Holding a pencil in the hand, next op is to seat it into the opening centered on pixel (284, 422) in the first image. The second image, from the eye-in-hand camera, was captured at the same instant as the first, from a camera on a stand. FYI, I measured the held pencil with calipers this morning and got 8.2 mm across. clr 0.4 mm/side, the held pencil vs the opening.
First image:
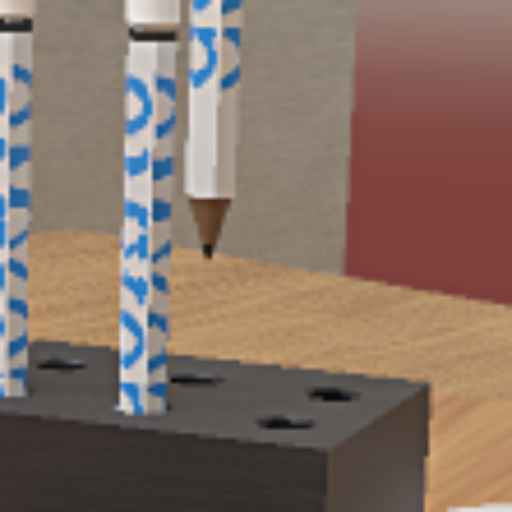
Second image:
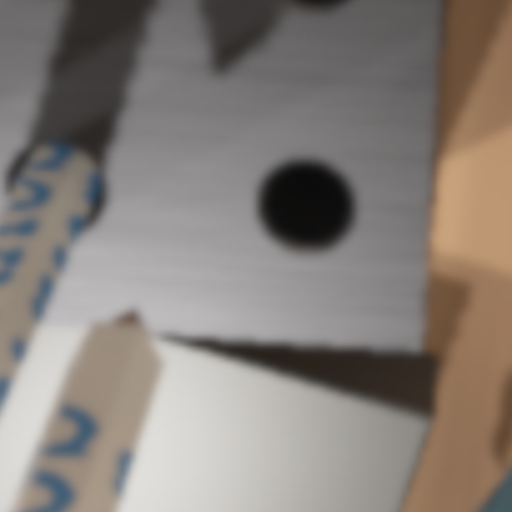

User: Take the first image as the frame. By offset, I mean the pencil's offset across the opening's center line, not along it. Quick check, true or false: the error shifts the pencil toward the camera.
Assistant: False

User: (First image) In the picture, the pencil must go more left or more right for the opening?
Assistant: More right

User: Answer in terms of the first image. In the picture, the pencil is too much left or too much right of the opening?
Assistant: Too much left

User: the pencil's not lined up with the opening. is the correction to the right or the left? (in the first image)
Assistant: to the right
